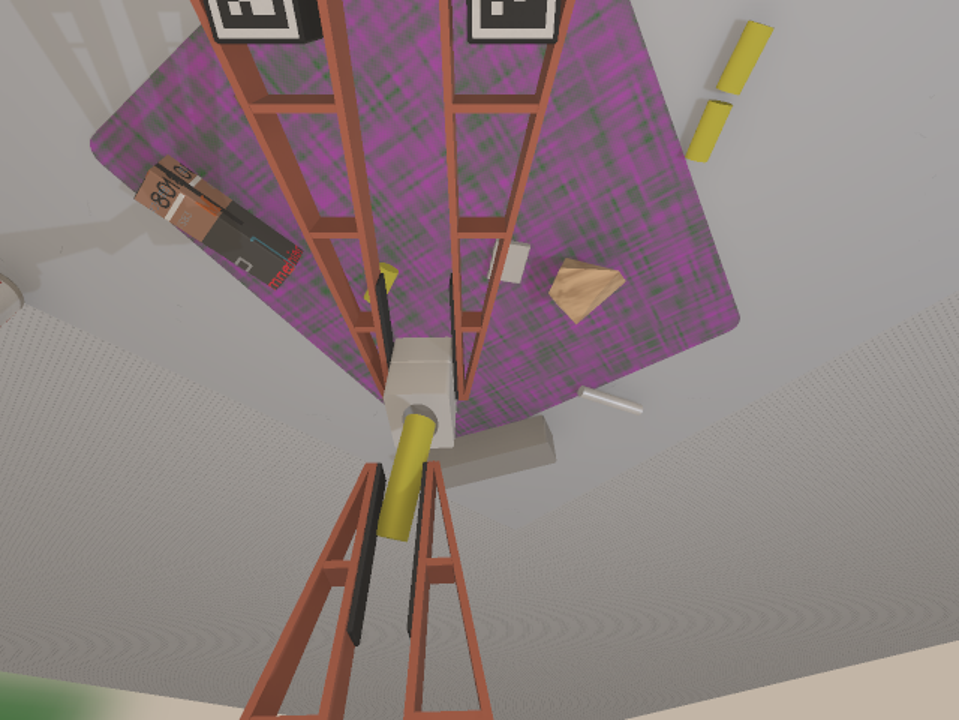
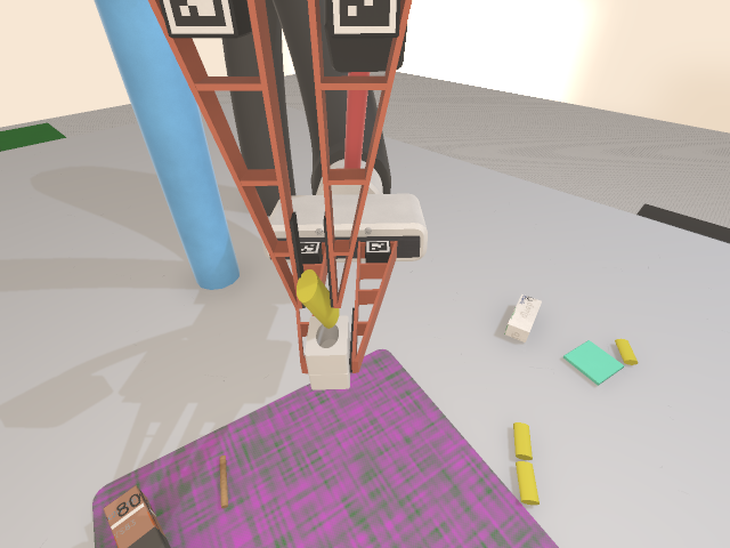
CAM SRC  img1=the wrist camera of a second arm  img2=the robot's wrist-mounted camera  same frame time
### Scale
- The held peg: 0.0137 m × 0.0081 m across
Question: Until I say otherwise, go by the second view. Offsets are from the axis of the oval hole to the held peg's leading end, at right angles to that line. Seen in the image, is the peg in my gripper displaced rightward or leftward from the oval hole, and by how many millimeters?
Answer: Rightward, 2.4 mm

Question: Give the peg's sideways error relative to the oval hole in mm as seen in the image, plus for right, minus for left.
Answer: +2.4 mm

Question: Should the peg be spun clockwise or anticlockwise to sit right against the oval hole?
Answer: anticlockwise

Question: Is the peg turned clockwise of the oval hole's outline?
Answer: Yes.

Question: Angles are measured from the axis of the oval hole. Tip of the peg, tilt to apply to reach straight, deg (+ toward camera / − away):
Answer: 22°

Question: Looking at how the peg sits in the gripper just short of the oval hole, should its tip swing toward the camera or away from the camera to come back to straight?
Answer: Its tip should swing 22° toward the camera.

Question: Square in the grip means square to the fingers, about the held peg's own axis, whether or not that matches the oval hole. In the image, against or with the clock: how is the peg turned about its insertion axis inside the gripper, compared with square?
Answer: with the clock

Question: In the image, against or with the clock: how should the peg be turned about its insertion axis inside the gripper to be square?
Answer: against the clock

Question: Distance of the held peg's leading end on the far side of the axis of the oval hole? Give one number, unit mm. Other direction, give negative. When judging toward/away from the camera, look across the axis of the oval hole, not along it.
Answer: 6.7

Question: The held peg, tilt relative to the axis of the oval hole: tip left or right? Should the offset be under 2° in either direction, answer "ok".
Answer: right

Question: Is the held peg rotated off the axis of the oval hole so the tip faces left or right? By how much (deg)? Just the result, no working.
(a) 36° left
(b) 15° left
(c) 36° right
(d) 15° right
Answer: d
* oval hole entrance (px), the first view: (420, 422)
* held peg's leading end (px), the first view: (420, 421)
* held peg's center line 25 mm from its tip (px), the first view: (396, 518)
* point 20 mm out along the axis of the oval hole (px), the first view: (412, 483)
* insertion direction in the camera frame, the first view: [0.00, -0.68, 0.73]
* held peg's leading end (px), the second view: (330, 313)
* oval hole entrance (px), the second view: (327, 334)
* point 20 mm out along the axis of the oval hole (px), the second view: (323, 300)
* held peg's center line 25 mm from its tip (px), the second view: (311, 290)
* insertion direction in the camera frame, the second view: [0.02, 0.78, 0.63]
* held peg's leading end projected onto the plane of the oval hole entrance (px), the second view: (331, 323)
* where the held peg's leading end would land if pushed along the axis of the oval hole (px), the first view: (422, 405)

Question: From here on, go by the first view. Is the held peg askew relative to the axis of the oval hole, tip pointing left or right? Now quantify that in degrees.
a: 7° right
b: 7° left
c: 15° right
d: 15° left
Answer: a

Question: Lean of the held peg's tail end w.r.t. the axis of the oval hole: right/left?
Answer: left
